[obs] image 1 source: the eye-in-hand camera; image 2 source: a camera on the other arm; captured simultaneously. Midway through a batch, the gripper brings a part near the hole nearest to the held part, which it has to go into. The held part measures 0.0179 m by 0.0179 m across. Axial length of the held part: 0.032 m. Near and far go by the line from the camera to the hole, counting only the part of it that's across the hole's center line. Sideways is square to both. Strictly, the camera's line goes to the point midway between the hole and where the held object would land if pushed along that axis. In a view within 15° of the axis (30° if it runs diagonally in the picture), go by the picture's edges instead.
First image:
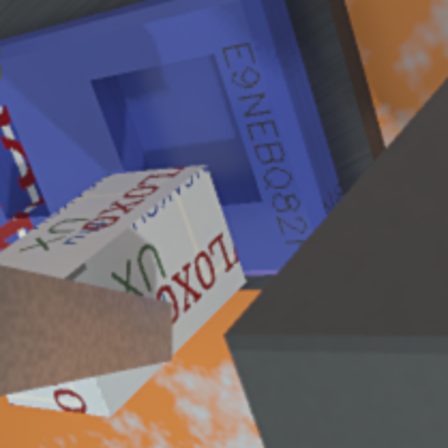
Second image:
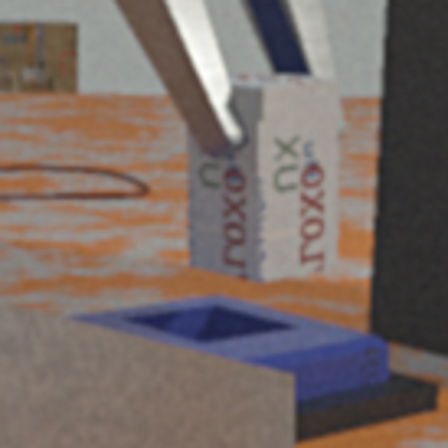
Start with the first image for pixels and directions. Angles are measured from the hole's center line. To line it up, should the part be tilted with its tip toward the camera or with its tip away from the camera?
Tilt it 3° with its tip away from the camera.
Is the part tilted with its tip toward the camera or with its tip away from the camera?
It's tilted 3° with its tip toward the camera.
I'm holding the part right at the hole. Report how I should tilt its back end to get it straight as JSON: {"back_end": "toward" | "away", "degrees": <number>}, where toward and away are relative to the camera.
{"back_end": "toward", "degrees": 3}
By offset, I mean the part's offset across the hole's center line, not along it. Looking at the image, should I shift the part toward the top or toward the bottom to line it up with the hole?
Shift it toward the top of the image.
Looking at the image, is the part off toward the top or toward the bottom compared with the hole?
It's off toward the bottom of the image.
